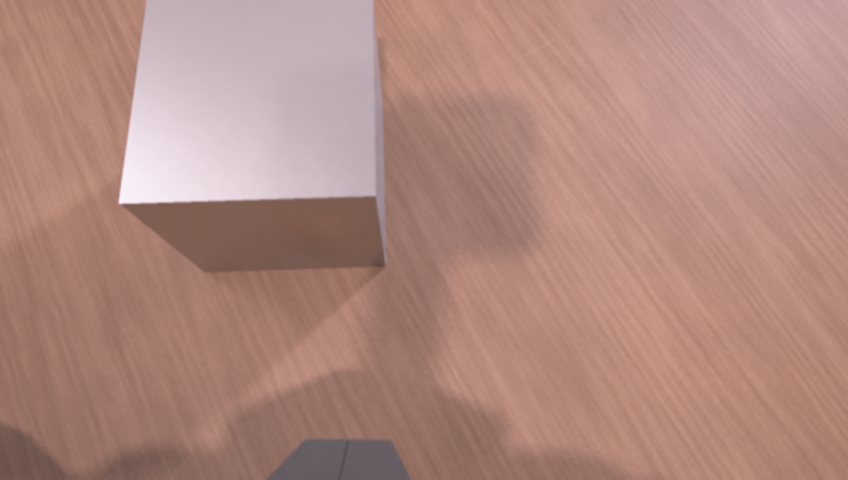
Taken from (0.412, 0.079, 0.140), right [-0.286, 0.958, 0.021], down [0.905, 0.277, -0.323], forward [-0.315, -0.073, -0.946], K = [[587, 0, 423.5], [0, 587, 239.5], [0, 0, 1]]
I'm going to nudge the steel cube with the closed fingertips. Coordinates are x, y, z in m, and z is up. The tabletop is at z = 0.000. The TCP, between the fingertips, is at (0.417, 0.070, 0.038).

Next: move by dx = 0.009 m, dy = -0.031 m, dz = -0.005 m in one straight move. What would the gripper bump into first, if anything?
Nothing

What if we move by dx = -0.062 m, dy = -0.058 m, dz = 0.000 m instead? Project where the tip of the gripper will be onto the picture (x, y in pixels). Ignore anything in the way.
(177, 53)
